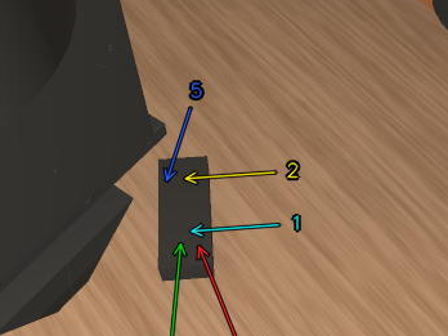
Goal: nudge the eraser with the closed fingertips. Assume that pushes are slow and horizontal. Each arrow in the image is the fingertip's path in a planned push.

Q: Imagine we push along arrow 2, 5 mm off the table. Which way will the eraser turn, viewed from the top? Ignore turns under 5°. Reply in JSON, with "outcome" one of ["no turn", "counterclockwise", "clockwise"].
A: {"outcome": "counterclockwise"}
